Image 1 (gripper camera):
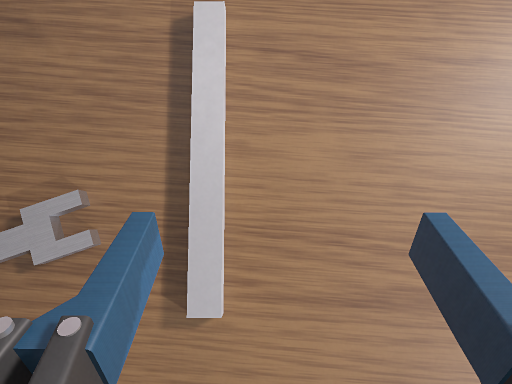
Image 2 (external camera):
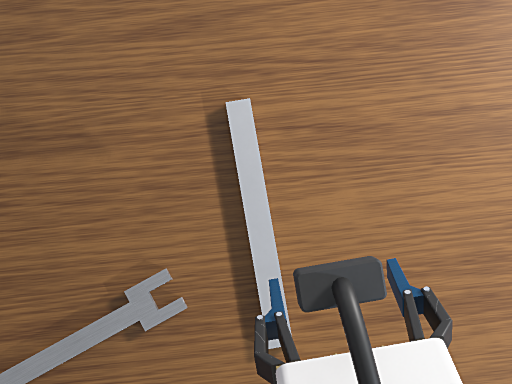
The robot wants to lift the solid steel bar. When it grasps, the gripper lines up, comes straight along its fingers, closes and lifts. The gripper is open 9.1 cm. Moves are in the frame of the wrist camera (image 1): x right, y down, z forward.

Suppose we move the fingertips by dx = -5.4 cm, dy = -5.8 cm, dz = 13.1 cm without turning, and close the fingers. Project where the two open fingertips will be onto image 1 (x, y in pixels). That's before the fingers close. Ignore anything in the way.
(142, 136) and (259, 136)

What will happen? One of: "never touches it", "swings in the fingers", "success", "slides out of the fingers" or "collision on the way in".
success

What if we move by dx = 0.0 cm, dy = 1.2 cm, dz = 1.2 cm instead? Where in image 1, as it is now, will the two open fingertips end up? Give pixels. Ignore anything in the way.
(168, 259) and (400, 260)

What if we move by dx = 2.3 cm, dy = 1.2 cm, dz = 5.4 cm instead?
(234, 244) and (407, 244)

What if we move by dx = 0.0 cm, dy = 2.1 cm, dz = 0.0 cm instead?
(159, 293) and (415, 294)

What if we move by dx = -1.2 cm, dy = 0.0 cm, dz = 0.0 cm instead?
(124, 234) and (380, 234)
